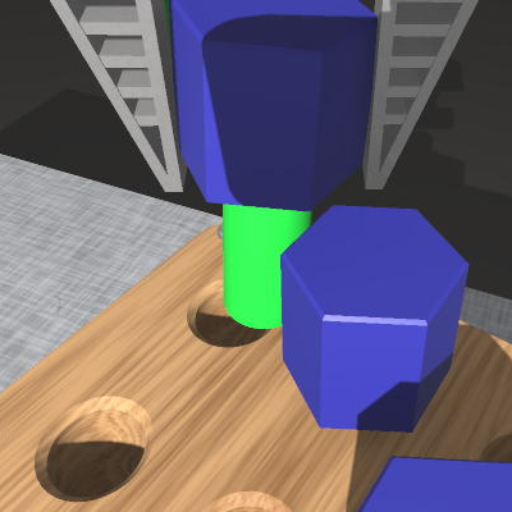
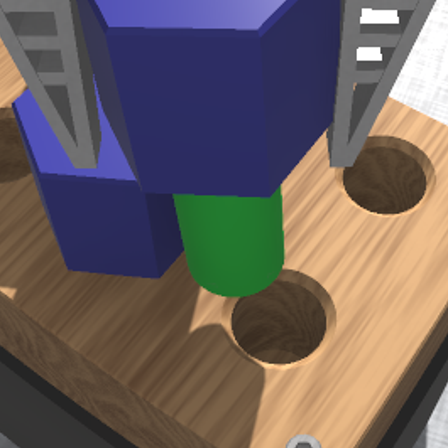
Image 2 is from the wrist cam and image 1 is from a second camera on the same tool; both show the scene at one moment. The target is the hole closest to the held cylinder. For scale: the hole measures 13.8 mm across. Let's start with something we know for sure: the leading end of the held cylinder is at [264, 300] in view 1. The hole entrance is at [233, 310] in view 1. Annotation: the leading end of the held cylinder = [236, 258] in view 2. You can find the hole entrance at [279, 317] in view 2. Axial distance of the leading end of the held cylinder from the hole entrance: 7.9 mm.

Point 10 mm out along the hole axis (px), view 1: [230, 269]
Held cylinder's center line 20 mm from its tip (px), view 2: [224, 169]
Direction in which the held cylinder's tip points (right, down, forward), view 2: [0.01, 0.69, 0.72]
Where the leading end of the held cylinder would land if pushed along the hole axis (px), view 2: [236, 286]
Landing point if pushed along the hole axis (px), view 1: [265, 332]

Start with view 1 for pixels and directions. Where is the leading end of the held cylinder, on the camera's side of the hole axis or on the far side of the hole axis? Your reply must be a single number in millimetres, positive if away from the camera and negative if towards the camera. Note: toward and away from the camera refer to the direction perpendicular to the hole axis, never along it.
-5.8

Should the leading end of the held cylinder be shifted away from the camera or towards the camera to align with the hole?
Away

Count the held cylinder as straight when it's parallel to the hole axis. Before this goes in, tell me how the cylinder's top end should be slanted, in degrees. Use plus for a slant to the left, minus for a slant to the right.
+3.1°

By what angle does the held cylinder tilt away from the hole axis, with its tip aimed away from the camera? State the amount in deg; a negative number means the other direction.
+1.9

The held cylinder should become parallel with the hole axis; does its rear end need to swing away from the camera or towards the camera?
Away
